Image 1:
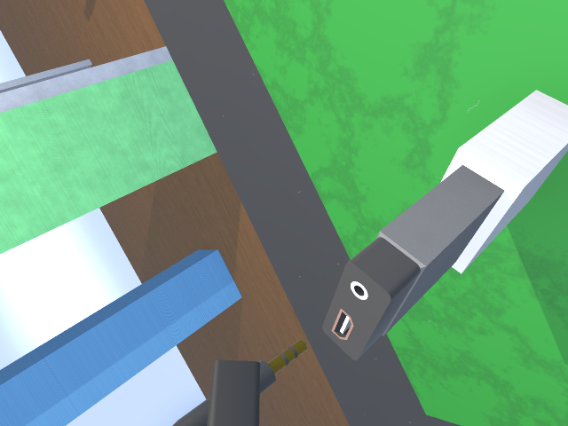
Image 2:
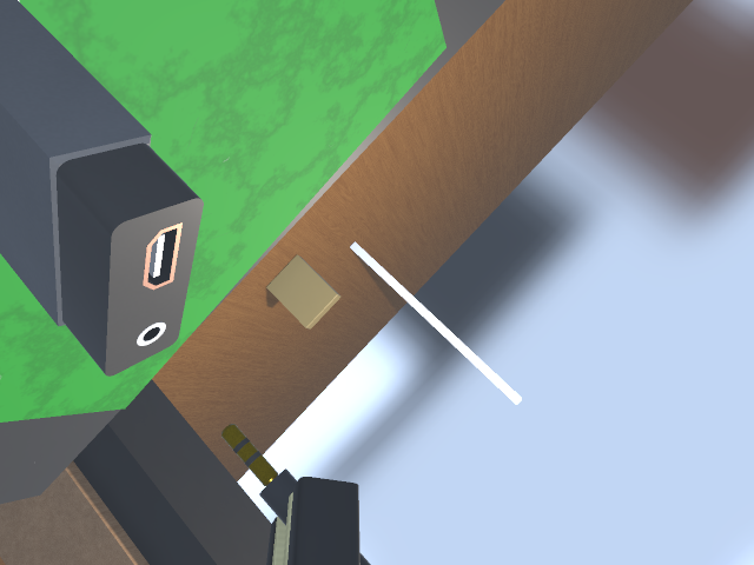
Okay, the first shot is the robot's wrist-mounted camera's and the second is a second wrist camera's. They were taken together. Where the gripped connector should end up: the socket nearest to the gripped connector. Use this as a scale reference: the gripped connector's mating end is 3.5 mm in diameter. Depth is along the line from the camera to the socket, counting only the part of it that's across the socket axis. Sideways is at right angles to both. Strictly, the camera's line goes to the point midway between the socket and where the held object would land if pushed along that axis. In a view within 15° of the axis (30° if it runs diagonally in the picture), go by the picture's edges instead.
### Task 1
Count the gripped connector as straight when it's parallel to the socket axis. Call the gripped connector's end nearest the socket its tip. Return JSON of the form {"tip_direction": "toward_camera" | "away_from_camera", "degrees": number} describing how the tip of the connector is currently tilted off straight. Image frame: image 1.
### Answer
{"tip_direction": "away_from_camera", "degrees": 4.4}
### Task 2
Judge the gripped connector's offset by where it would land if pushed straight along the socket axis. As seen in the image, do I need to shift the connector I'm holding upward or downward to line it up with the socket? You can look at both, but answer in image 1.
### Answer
upward
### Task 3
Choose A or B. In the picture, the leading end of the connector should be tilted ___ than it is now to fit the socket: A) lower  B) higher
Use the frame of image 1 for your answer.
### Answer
B
